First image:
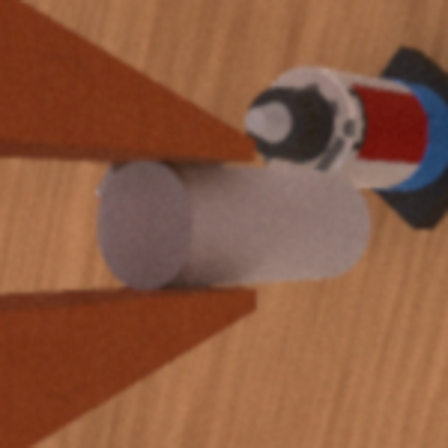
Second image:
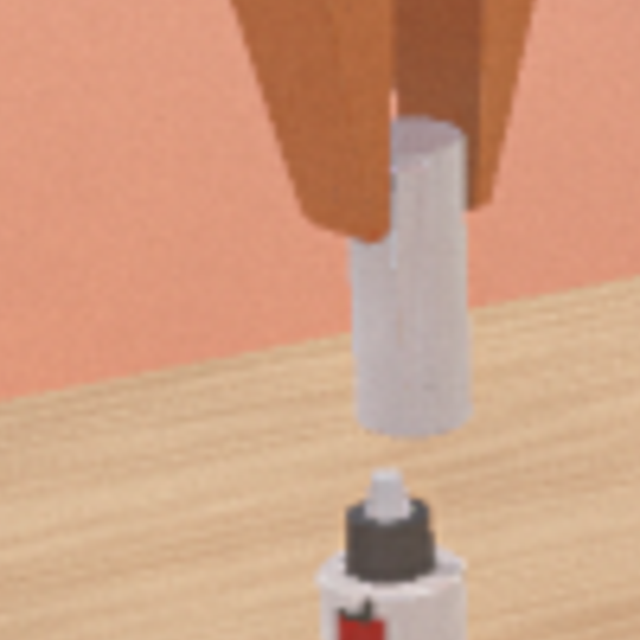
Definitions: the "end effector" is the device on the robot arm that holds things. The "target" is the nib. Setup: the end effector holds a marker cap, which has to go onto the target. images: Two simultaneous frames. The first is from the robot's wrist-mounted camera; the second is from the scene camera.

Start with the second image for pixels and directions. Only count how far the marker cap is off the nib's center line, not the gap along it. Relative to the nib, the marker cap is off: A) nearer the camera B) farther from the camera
B
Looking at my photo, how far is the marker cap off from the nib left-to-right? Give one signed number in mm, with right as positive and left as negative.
+3.9 mm
